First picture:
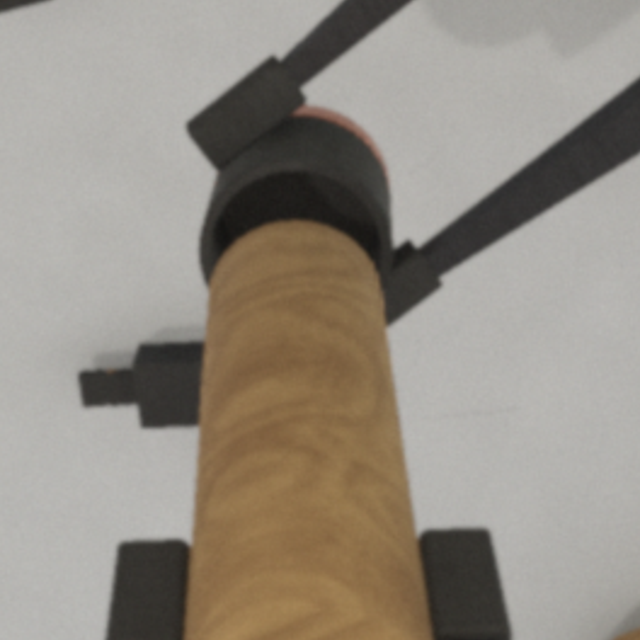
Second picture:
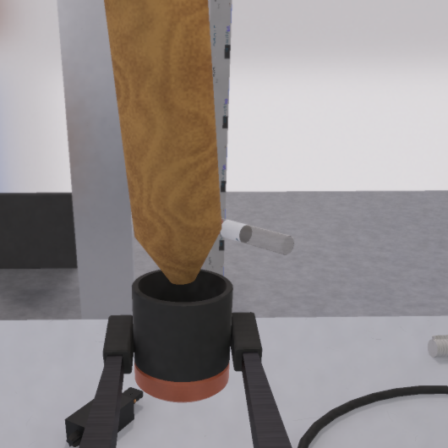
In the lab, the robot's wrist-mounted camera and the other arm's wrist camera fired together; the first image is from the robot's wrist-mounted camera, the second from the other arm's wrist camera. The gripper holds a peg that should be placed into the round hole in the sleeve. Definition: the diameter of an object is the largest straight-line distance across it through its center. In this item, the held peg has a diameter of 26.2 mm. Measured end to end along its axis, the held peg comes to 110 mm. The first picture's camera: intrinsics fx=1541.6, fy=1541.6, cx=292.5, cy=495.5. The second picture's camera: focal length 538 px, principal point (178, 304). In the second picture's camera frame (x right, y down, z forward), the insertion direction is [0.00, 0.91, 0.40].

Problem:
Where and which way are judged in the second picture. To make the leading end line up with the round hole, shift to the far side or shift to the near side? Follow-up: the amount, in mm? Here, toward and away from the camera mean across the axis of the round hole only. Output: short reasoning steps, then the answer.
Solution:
The second picture: leading end at (182, 279), round hole at (182, 284)
The first picture: leading end at (293, 258), round hole at (295, 254)
Let g be the gap along the axis, d the offset away from the second picture's camera, and s the offset to the right in the second picture
s ≈ 0.1 mm
In the second picture it looks 1.5 mm out along the axis: 0.93 g + 0.37 d = 1.5
In the first picture it looks -0.3 mm across the axis (right is positive): -0.75 d - 0.66 s = -0.3
Solving: g = 1.5 mm, d = 0.3 mm
Answer: Near side, 0.3 mm
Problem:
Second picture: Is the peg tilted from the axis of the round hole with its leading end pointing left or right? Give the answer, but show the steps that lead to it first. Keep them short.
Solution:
Leading end at (182, 279)
50 mm back along its center line: (166, 109)
If it were straight, that would be at (183, 108)
The difference has a component of 17.4 px left
At about 3.67 px/mm, that's 17.4 / 3.67 = 4.7 mm
Its rear end leans asin(4.7 / 50) = 5° that way, so its leading end points right
Answer: Right
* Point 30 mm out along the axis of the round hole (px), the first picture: (287, 326)
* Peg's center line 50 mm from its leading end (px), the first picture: (299, 416)
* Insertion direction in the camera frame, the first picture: [0.04, -0.48, 0.88]
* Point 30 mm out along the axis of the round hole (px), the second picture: (183, 187)
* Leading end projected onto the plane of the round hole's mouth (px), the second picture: (182, 284)
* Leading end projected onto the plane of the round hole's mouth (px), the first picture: (293, 255)
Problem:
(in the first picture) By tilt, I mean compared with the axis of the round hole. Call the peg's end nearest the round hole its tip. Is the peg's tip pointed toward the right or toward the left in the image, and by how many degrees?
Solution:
Toward the left, 4°
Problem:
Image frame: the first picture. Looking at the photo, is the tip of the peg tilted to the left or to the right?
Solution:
To the left.
